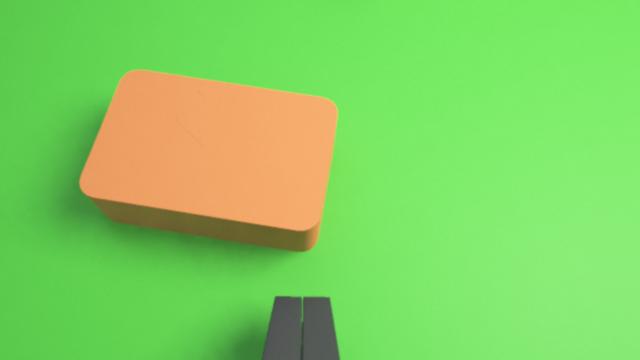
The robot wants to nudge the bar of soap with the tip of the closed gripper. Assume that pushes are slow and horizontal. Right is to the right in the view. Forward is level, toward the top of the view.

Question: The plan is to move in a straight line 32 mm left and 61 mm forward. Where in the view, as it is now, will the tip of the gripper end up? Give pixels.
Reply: (219, 149)

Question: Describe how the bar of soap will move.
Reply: It slides, and turns counterclockwise by about 10° (seen from above).

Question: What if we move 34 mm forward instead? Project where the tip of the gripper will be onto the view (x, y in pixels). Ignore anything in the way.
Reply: (303, 217)

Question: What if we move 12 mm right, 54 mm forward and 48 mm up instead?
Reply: (346, 93)

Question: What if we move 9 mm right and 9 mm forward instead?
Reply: (328, 286)

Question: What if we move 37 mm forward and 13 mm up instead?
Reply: (304, 192)

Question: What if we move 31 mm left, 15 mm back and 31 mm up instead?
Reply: (182, 351)
